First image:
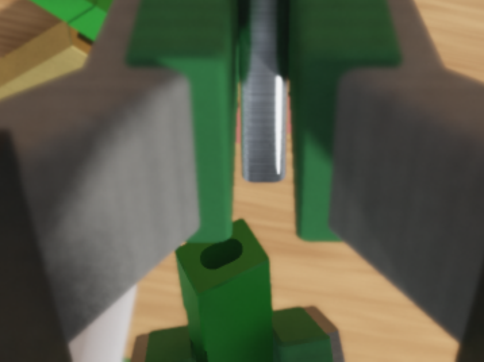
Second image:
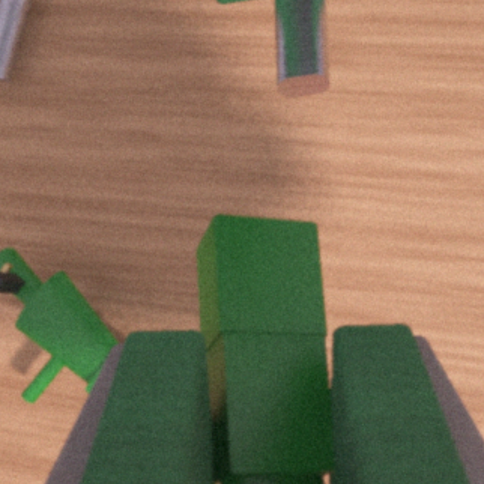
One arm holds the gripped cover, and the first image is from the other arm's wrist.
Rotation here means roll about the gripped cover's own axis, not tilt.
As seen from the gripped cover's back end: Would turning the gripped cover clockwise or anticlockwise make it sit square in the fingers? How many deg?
Anticlockwise, 18.4°

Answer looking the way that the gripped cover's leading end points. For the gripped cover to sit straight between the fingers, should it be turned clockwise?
No

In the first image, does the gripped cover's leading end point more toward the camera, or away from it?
Toward
